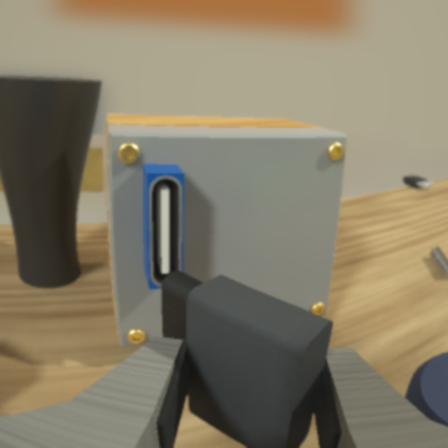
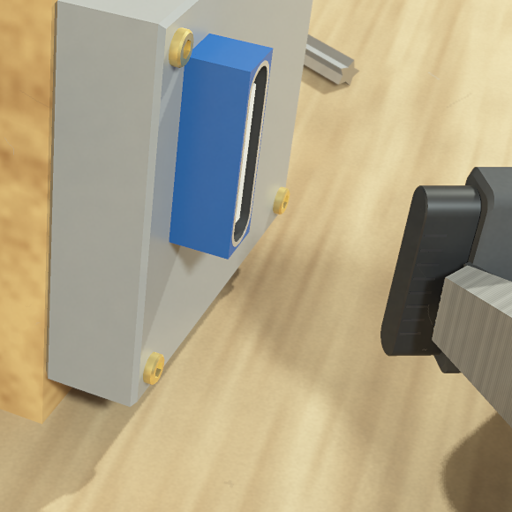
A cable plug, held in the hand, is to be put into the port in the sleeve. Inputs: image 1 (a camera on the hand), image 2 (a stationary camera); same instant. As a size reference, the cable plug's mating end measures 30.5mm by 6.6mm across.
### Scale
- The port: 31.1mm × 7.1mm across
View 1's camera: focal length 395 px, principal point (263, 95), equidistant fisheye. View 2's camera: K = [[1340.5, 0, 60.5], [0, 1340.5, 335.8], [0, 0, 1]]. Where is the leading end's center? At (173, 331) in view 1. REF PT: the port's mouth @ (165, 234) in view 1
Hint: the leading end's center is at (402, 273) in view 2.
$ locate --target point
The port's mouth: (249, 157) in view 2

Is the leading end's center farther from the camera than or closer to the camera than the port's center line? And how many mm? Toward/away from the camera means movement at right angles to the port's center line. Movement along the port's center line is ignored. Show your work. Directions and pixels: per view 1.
View 1: leading end at (173, 331), port at (165, 234)
View 2: leading end at (402, 273), port at (249, 157)
Let g be the gap along the axis, d the offset away from view 1's camera, and s the offset to the right in view 1
s ≈ -6.7 mm
In view 1 it looks 19.9 mm out along the axis: 0.42 g + 0.9 d + 0.07 s = 19.9
In view 2 it looks 27.5 mm out along the axis: 0.96 g + 0.19 d + 0.18 s = 27.5
Solving: g = 28.0 mm, d = 9.6 mm
So: farther, 9.6 mm

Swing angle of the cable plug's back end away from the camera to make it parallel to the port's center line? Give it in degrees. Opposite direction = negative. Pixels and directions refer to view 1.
-12

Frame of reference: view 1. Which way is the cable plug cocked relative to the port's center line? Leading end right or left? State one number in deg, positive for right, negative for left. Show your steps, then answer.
Leading end at (173, 331)
30 mm back along its center line: (297, 398)
If it were straight, that would be at (216, 436)
The difference has a component of 92.2 px right
At about 6.12 px/mm, that's 92.2 / 6.12 = 15.1 mm
Its back end leans asin(15.1 / 30) = 30° that way, so its leading end points left
So: -30

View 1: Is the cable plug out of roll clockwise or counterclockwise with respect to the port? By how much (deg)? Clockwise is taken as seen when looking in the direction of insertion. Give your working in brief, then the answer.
Across its leading end, its midline runs from (161, 337) to (184, 325)
Matched to the port, that would run from (161, 337) to (184, 325)
So it's rolled about 0°
So: 0°

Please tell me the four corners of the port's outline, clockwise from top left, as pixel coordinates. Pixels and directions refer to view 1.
(152, 179), (179, 178), (178, 283), (153, 284)

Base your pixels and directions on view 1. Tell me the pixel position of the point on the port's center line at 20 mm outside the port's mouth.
(181, 269)

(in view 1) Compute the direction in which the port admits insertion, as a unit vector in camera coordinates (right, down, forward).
[-0.39, -0.06, 0.92]

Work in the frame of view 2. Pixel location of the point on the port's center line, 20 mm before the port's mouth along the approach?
(371, 189)

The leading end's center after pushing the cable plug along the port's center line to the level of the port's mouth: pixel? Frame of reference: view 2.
(234, 226)

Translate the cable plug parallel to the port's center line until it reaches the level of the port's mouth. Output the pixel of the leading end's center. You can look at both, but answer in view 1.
(153, 271)

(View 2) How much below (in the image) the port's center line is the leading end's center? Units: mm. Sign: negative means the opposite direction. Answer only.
11.3

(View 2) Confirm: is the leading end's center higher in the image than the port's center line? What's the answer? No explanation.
no

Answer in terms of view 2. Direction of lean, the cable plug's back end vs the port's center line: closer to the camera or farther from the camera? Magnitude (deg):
farther, 29°

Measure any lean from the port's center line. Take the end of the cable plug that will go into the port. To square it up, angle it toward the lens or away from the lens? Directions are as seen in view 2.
Away from the lens
